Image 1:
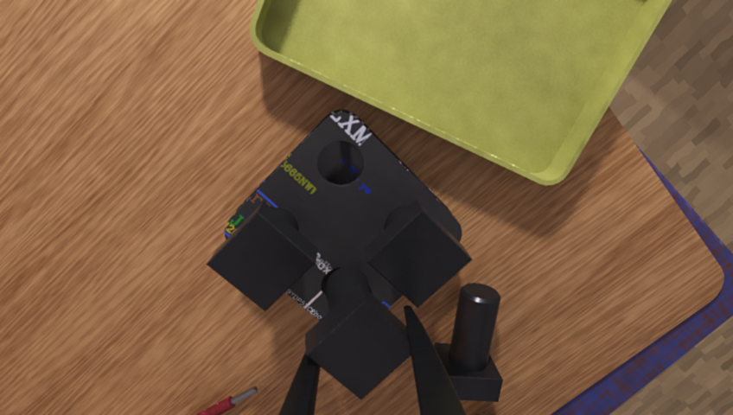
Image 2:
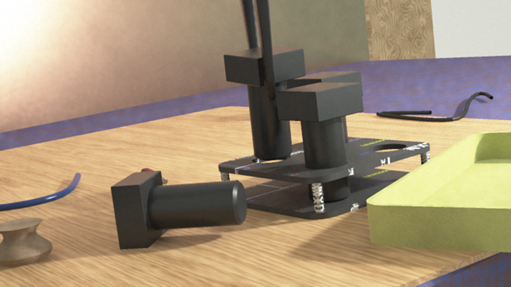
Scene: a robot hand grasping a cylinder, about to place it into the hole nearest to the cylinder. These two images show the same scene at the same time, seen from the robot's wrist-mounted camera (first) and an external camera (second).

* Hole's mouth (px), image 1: [342, 286]
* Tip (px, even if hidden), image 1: [347, 285]
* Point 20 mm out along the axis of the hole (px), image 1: [342, 306]
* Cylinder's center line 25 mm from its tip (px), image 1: [352, 308]
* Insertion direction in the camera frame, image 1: [-0.05, -0.30, 0.95]
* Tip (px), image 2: [273, 155]
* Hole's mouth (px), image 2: [271, 158]
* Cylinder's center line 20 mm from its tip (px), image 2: [270, 121]
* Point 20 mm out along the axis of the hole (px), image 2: [267, 124]
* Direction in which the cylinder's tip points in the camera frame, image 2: [0.10, 0.96, 0.26]
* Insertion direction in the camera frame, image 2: [0.12, 0.98, 0.16]
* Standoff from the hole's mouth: 2.0 mm
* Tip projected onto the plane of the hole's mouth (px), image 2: [273, 159]
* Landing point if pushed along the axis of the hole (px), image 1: [347, 283]
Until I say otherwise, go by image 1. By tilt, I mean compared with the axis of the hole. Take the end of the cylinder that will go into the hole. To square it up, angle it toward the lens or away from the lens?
Toward the lens
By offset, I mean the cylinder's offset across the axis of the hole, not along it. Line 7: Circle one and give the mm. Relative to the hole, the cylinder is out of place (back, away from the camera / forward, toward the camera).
Forward, toward the camera, 1.8 mm
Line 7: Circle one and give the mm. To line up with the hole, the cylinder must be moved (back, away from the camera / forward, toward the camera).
Back, away from the camera, 1.8 mm
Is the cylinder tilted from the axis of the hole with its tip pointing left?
Yes
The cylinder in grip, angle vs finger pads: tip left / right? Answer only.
Left
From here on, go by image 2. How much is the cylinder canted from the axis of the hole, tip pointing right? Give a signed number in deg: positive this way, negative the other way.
-1.0
